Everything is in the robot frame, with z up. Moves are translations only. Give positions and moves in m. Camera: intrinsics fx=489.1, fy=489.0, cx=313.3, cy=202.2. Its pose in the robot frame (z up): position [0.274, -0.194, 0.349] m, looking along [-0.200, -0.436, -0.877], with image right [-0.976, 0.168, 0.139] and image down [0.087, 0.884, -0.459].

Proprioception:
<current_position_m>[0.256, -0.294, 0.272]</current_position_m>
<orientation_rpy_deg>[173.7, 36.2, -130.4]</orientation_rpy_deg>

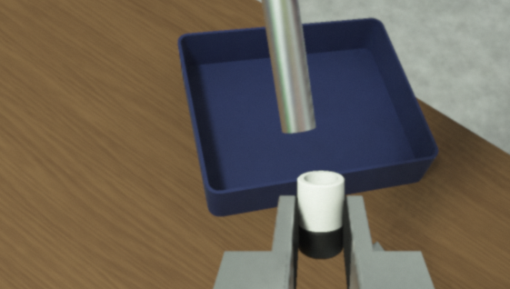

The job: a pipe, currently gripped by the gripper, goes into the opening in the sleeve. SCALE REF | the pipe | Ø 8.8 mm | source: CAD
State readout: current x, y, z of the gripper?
[0.256, -0.294, 0.272]
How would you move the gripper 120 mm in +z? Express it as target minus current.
[0.000, 0.000, 0.120]
